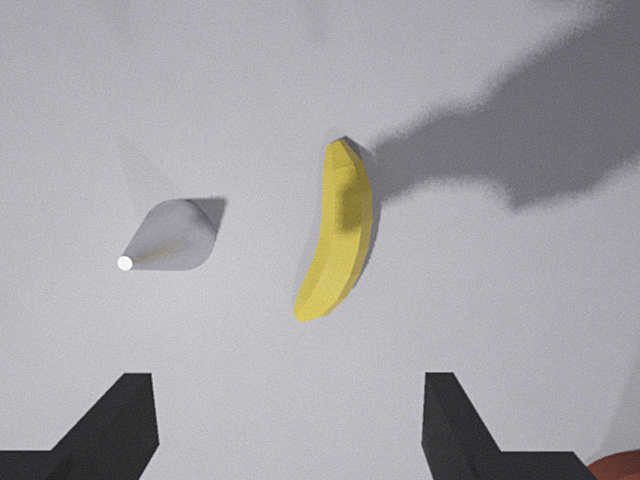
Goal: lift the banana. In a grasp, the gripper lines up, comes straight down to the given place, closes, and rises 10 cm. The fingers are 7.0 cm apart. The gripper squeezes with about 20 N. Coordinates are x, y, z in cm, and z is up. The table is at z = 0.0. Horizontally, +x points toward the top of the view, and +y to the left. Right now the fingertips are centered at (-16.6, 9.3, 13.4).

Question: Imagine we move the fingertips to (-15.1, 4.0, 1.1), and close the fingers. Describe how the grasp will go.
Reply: A finger hits the banana on the way in.

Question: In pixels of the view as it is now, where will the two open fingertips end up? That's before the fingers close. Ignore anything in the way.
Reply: (340, 247) and (462, 246)
